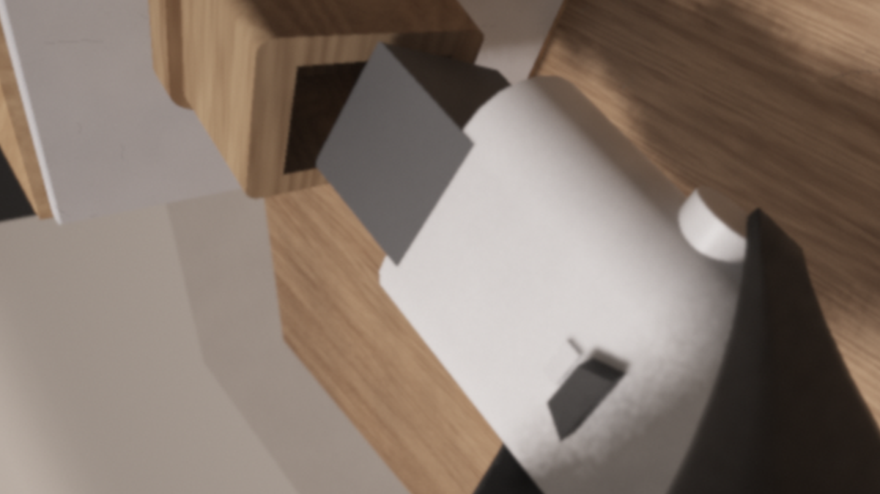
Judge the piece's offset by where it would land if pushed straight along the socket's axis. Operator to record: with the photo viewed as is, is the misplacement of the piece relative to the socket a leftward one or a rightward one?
Rightward
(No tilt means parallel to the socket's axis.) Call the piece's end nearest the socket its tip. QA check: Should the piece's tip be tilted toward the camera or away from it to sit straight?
The tip should be tilted 5° toward the camera.
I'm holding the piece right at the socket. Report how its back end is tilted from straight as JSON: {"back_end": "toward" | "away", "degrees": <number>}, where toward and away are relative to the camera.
{"back_end": "toward", "degrees": 5}
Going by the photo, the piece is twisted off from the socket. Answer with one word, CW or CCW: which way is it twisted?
CW
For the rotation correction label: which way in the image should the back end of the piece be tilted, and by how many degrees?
Left, 5°
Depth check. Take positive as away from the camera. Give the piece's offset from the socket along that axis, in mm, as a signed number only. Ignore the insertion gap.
+0.9
